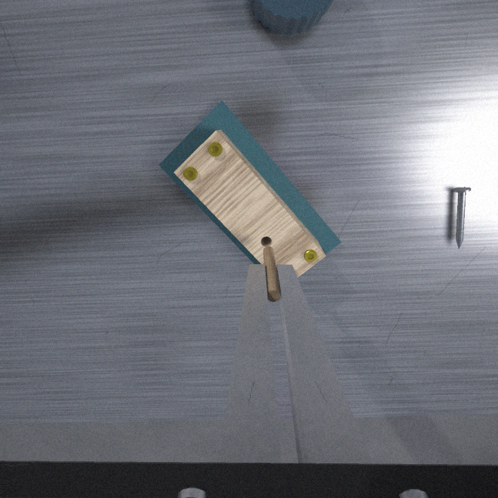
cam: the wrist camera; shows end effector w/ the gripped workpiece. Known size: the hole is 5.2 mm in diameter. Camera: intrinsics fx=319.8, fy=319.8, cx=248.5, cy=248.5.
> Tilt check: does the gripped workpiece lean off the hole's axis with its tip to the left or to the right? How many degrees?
0 degrees
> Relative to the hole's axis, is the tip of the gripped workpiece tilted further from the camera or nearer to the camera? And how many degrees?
nearer, 3 degrees
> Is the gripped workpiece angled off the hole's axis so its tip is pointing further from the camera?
no
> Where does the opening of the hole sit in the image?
(266, 241)
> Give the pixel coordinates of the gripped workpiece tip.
(268, 250)
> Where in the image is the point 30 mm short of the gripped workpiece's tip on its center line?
(272, 285)
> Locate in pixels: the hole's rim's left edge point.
(260, 242)
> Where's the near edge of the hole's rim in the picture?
(265, 236)
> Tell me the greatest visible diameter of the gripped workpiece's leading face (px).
11 px
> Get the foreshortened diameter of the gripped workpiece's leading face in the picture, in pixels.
10 px
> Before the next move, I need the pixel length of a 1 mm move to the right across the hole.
2.1
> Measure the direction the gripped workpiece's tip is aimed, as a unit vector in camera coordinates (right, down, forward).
[0.01, -0.41, 0.91]
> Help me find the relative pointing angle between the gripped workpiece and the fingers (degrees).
2 degrees
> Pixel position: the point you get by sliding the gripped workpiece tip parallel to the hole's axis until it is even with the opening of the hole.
(267, 242)
